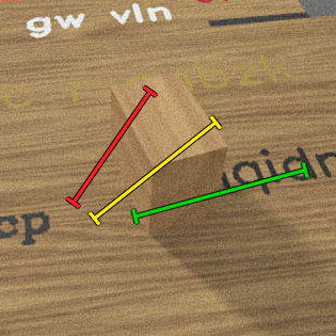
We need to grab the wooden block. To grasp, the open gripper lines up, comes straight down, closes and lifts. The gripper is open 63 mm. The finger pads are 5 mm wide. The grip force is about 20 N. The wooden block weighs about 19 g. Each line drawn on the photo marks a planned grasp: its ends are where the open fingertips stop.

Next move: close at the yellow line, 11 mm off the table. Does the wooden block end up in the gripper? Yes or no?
Yes
